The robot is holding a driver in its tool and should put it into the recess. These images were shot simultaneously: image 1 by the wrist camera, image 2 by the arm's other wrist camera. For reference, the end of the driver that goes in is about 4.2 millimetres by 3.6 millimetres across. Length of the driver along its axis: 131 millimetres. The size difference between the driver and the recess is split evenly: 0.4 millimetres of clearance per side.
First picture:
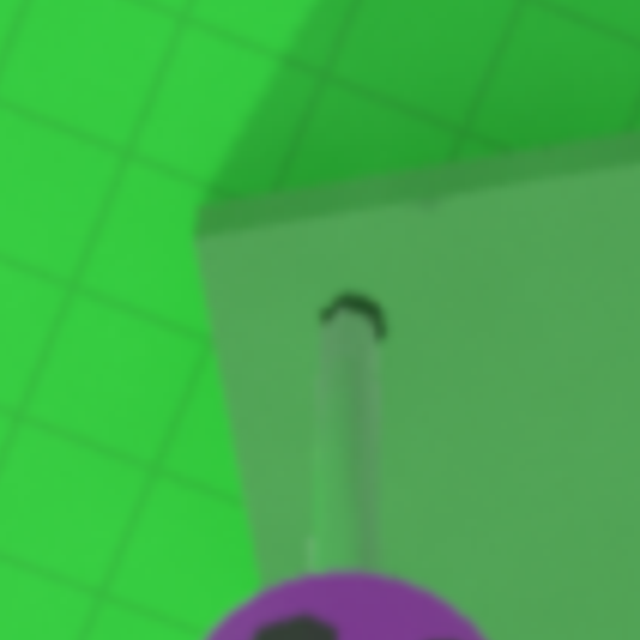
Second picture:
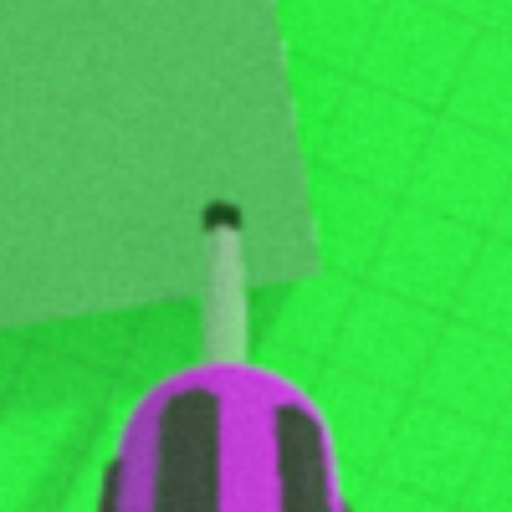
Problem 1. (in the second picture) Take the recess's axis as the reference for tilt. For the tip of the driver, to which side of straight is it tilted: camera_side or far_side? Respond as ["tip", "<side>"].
["tip", "far_side"]
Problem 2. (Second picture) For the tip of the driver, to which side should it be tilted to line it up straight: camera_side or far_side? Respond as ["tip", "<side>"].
["tip", "camera_side"]
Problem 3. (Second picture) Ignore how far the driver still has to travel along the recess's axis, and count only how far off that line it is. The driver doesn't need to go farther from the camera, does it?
No, it doesn't.
